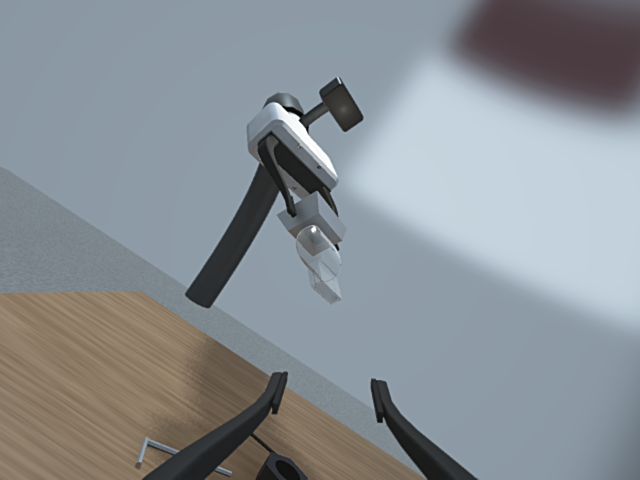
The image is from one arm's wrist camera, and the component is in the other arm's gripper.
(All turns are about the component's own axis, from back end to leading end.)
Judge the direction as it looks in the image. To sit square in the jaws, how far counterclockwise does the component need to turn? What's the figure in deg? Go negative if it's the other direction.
7
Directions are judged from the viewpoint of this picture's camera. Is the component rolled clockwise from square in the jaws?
Yes
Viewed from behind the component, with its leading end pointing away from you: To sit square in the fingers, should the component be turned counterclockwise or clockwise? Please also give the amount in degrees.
Clockwise, 7°
